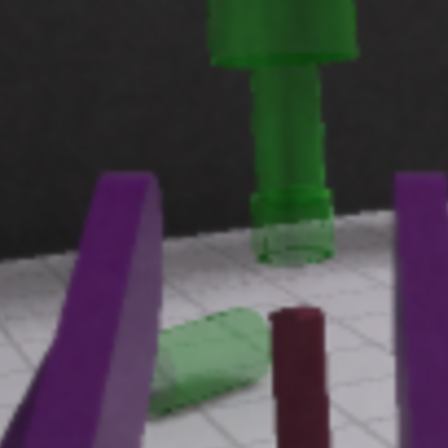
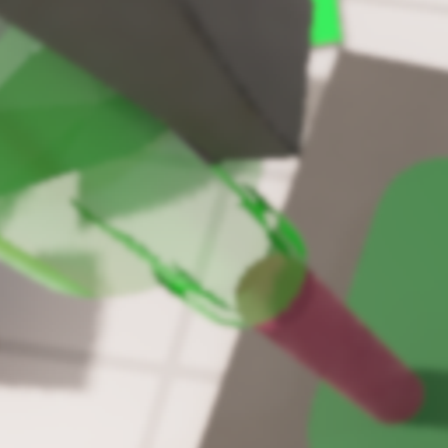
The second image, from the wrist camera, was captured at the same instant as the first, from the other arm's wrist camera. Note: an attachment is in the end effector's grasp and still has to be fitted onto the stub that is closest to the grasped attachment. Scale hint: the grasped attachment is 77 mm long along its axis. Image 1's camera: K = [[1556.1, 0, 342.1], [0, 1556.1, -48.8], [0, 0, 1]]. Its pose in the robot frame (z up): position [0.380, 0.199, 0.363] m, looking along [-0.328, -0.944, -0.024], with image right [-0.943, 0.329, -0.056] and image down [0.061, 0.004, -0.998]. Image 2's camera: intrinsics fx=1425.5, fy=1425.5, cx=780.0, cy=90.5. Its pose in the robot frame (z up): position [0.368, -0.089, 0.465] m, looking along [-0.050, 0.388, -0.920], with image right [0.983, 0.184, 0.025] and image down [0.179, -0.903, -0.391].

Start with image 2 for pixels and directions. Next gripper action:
It's lined up and straight, so guide it straight on.
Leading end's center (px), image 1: (294, 256)
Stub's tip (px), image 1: (296, 313)
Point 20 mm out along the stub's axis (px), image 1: (289, 197)
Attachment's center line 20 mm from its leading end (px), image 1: (288, 140)
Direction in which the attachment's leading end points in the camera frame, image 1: [0.05, 1.00, 0.03]
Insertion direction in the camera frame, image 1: [0.06, 1.00, 0.02]
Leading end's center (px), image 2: (245, 269)
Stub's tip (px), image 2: (273, 291)
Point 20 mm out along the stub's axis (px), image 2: (217, 243)
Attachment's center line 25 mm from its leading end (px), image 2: (164, 198)
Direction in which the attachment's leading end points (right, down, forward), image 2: [-0.02, 0.39, 0.92]
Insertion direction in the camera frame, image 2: [-0.02, 0.39, 0.92]
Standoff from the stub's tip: 9.7 mm
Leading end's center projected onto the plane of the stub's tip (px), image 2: (271, 291)
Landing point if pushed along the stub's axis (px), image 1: (297, 312)
